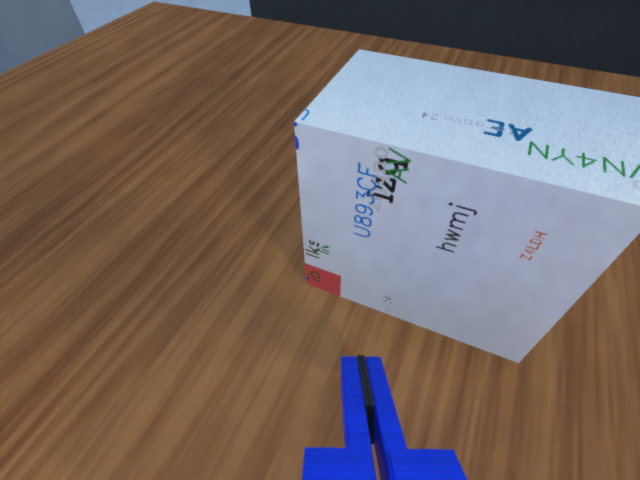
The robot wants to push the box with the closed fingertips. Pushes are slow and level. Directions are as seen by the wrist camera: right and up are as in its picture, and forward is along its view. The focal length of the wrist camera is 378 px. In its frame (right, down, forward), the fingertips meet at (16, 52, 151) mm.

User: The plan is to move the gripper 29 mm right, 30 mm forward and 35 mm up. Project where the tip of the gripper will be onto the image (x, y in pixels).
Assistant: (413, 275)

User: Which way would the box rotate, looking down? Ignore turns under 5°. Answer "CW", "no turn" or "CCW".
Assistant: no turn
